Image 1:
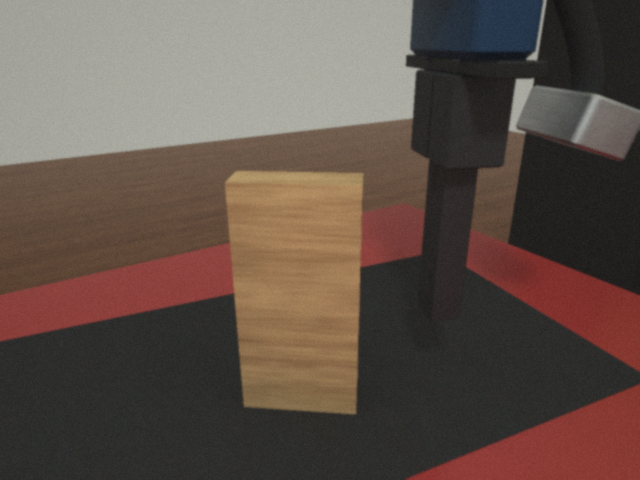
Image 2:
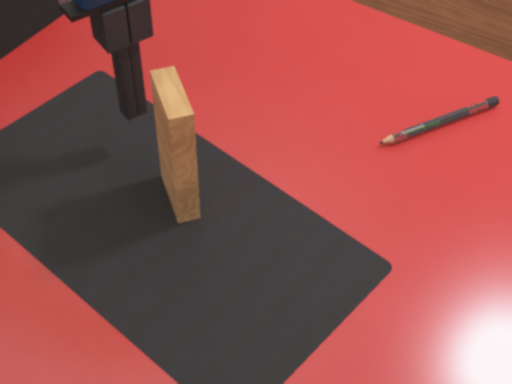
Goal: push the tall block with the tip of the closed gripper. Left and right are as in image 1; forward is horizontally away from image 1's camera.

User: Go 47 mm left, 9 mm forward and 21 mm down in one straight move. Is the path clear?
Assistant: No.
